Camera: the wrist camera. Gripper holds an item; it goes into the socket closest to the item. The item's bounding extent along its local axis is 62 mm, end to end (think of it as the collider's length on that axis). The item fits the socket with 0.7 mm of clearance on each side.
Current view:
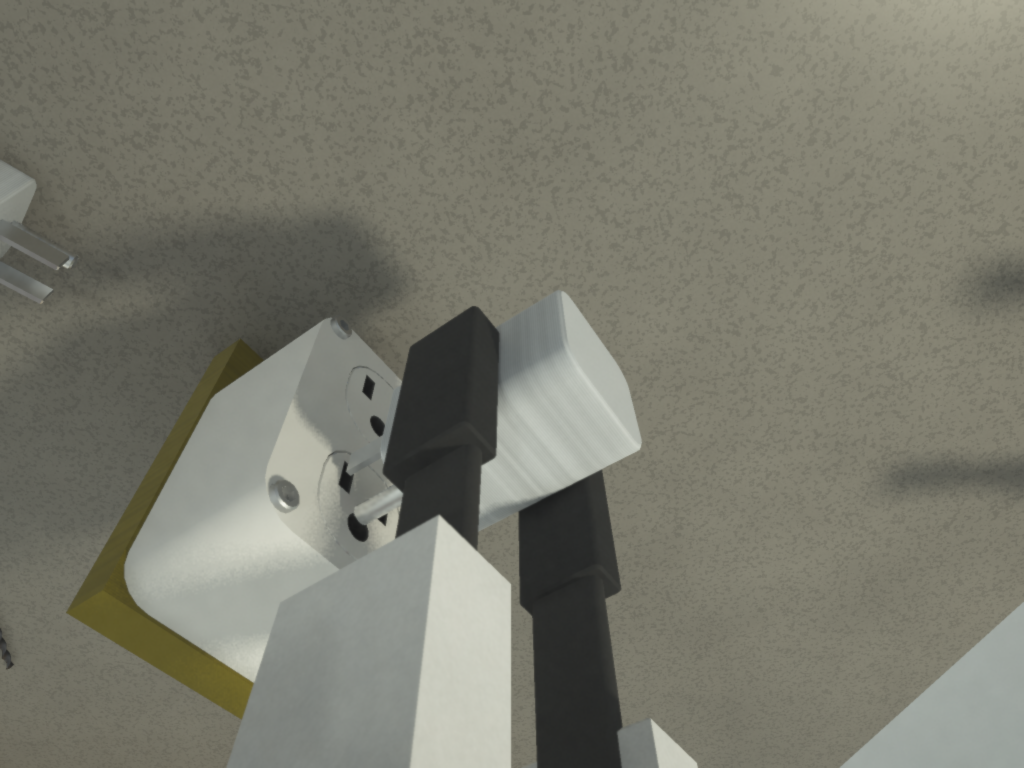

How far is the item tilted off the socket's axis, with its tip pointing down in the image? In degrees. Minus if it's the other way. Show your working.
Tip at [364, 497]
50 mm back along its center line: [550, 393]
If it were straight, that would be at [548, 391]
The difference has a component of 2.6 px down in the image
At about 4.88 px/mm, that's 2.6 / 4.88 = 0.5 mm
Its tail end leans asin(0.5 / 50) = 1° that way, so its tip points up in the image
Answer: -1
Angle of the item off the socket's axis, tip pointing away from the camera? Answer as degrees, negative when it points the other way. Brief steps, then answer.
If it were straight, the item would be seen about 58° from end-on
It's seen about 58° from end-on
Its tail end leans 58 - 58 = 0°
Answer: 0
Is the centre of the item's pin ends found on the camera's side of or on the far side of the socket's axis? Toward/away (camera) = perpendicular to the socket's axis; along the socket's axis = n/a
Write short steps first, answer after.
Tip at [364, 497], socket at [362, 508]
Gap along the axis ≈ 3.3 mm
Pushed straight in, it lands at [353, 504]
Its miss has a component of 5.5 px towards the camera
Scale that way ≈ 2.46 px/mm
Offset = 5.5 / 2.46 = 2.2 mm
Answer: camera's side
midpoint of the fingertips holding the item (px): [509, 403]
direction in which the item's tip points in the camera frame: [-0.83, 0.47, 0.30]
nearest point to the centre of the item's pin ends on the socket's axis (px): [373, 502]
